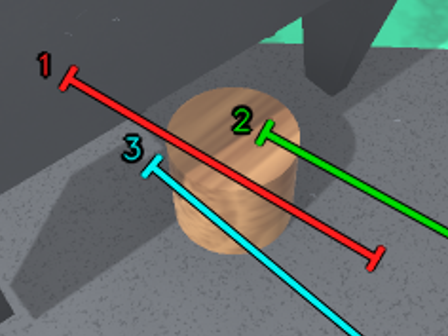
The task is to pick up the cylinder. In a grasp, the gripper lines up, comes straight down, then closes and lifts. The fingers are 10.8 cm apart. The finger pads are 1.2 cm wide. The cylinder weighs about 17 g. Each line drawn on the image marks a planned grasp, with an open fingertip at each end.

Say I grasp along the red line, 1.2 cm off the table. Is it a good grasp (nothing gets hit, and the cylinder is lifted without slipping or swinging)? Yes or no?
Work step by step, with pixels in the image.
Open fingertips: (68, 78) and (375, 258)
Way in: clear.
The fingers overlap it by 1.9 cm from their tips.
Width at the pads: 3.3 cm
Once gripped, the pads press on it head-on.
Weight: about 17 g
Center of mass: (233, 171), 0.1 cm horizontally from the middle of where it's gripped
The pads can hold that.
Answer: Yes
